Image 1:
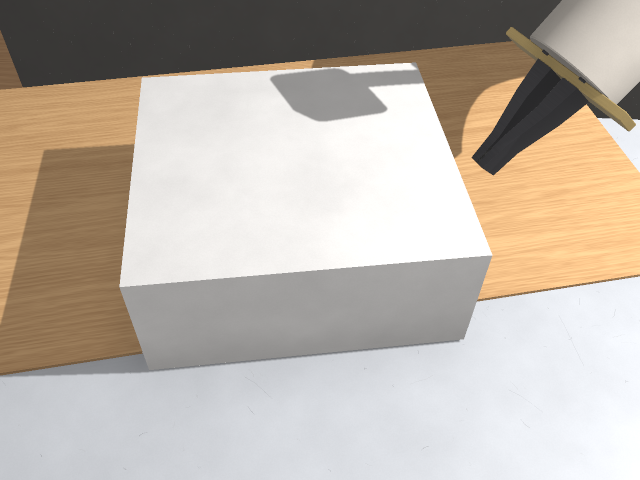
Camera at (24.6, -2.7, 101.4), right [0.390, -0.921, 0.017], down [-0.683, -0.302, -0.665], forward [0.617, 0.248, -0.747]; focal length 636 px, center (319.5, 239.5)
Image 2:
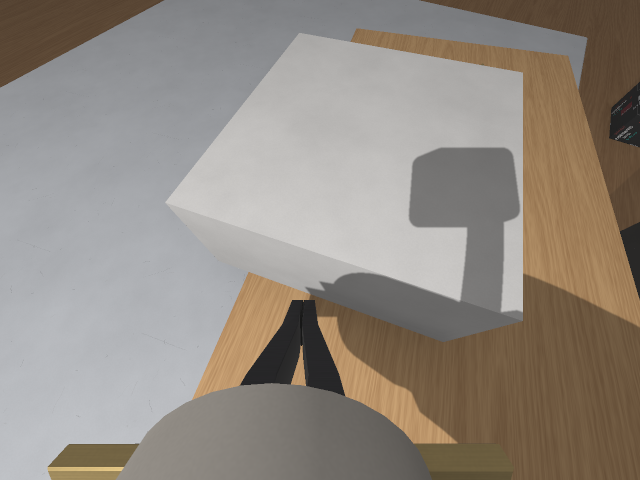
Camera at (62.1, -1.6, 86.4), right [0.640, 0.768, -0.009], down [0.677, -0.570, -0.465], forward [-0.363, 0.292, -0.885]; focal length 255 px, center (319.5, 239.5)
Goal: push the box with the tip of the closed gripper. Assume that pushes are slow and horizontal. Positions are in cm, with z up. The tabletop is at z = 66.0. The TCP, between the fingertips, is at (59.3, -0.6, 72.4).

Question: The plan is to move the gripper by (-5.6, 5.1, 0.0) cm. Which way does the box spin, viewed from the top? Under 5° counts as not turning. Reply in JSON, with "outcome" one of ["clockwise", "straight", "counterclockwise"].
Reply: {"outcome": "clockwise"}

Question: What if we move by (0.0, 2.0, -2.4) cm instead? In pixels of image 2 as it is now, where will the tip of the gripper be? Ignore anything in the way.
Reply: (330, 302)

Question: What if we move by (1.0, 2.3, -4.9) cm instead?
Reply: (341, 318)

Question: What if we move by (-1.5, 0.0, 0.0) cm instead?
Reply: (287, 293)

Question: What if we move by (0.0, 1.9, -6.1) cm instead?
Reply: (328, 314)
